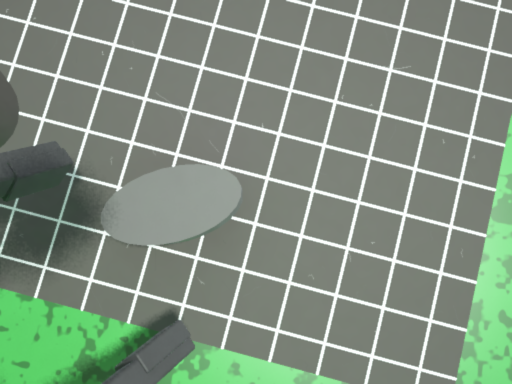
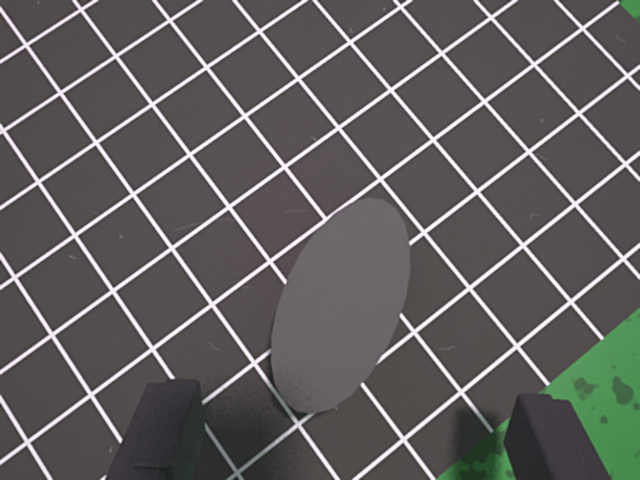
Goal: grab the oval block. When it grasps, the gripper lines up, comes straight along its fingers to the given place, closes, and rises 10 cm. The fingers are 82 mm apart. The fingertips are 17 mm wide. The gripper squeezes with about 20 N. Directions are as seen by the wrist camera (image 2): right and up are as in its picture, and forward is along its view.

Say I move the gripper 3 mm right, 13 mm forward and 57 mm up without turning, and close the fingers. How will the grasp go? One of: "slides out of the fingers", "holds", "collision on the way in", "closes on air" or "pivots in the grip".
closes on air

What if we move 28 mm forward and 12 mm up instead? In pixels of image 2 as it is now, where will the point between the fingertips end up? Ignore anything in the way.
[349, 344]

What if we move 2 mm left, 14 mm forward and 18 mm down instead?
[344, 457]

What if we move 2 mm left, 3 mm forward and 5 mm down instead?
[349, 428]

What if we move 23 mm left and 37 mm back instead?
[248, 477]
